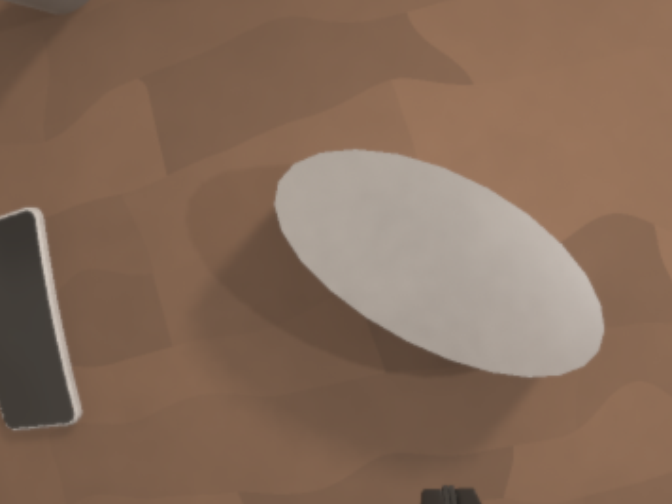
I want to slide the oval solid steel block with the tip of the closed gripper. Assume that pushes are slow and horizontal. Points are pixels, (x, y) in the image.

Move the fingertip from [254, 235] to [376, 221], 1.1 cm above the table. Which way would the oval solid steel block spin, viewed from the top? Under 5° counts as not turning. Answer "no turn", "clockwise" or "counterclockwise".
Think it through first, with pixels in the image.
In the image, it goes mostly right.
The center of mass is at [443, 262].
The push's line passes above the center of mass.
Pushing right, above the center of mass, turns it clockwise.
Answer: clockwise
